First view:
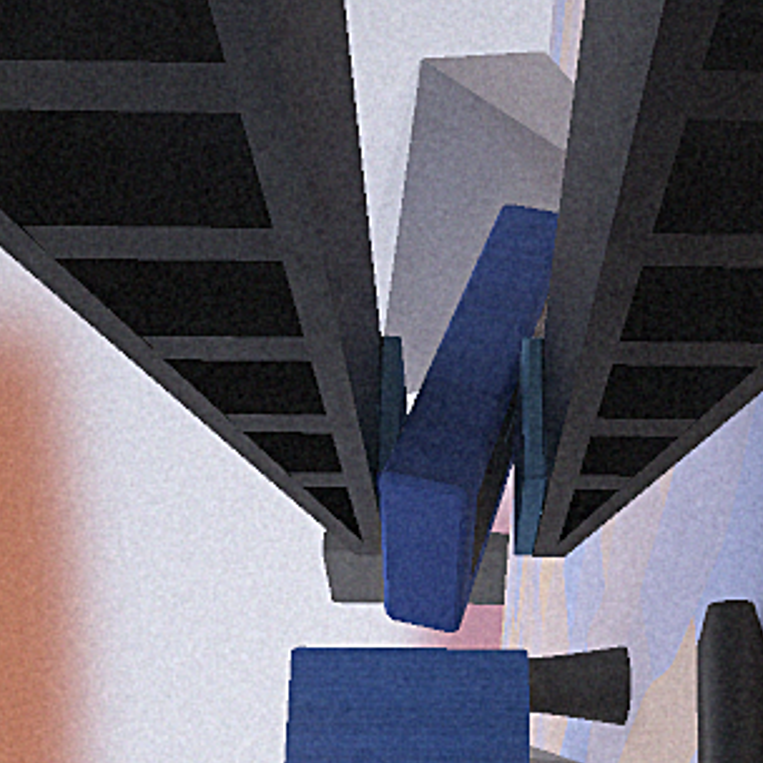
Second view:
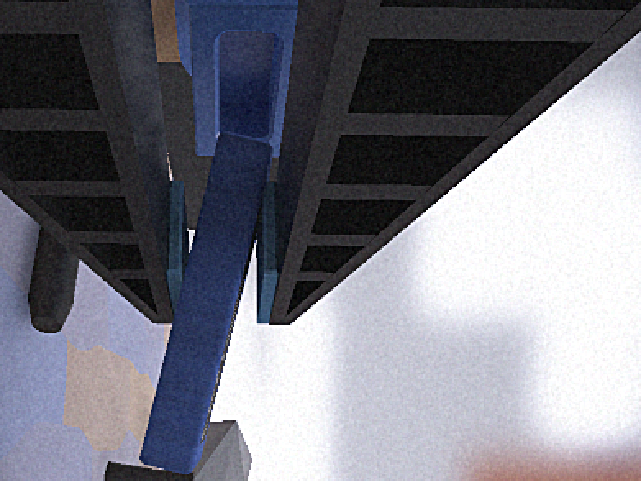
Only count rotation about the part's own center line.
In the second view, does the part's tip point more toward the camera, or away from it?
away
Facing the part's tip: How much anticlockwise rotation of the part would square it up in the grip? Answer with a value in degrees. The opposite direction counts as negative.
2
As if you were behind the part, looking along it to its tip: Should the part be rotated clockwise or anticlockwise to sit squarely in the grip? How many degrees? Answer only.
clockwise, 2°
